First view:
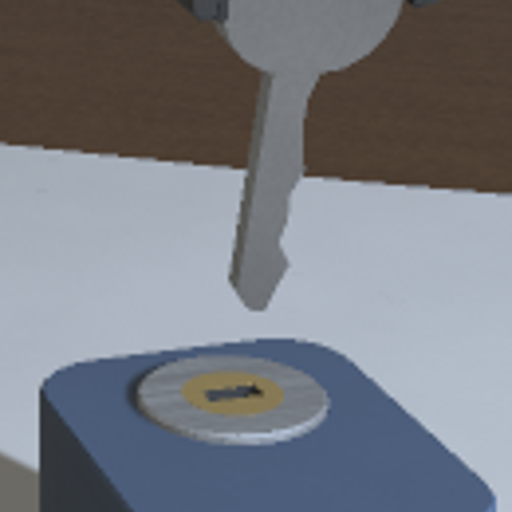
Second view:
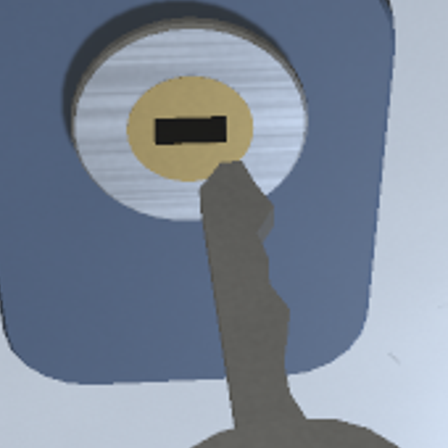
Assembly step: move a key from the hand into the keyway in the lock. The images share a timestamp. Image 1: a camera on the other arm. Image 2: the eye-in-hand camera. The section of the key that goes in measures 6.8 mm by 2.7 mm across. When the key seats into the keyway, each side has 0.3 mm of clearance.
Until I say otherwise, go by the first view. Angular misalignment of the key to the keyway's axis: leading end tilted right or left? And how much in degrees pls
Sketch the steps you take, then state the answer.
Leading end at (253, 305)
30 mm back along its center line: (294, 70)
If it were straight, that would be at (268, 61)
The difference has a component of 26.2 px right
At about 8.73 px/mm, that's 26.2 / 8.73 = 3.0 mm
Its tail end leans asin(3.0 / 30) = 6° that way, so its leading end points left
Answer: Left, 6°

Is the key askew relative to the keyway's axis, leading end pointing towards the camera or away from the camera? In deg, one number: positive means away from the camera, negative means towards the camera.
+5

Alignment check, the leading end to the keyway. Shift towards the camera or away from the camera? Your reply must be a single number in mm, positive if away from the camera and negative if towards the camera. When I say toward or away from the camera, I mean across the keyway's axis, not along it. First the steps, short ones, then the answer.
The first view: leading end at (253, 305), keyway at (232, 393)
The second view: leading end at (231, 171), keyway at (190, 130)
Let g be the gap along the axis, d the offset away from the first view's camera, and s the offset to the right in the first view
s ≈ 2.0 mm
In the first view it looks 10.9 mm out along the axis: 0.91 g + 0.42 d = 10.9
In the second view it looks 4.1 mm out along the axis: 0.6 g - 0.71 d + 0.36 s = 4.1
Solving: g = 10.2 mm, d = 3.9 mm
Answer: -3.9

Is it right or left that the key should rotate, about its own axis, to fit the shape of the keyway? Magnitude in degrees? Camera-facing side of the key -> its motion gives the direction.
Left, 1°
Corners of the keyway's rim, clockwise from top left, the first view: (200, 391), (254, 384), (264, 395), (210, 402)
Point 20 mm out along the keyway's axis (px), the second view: (201, 266)
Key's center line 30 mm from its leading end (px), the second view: (275, 430)
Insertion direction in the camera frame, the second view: [-0.08, -0.80, 0.60]
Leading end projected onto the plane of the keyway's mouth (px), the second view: (224, 105)
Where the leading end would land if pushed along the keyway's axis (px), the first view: (249, 381)
